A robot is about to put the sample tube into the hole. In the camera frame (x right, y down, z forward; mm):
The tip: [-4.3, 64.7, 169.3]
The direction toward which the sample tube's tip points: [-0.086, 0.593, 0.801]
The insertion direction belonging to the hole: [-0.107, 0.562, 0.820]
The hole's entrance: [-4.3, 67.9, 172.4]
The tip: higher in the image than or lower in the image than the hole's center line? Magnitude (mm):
0.9 mm higher

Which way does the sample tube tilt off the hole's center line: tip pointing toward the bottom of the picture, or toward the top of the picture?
Down

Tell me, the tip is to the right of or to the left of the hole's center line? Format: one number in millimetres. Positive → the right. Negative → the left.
-0.5

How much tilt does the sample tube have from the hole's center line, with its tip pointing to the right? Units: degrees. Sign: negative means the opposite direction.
+1
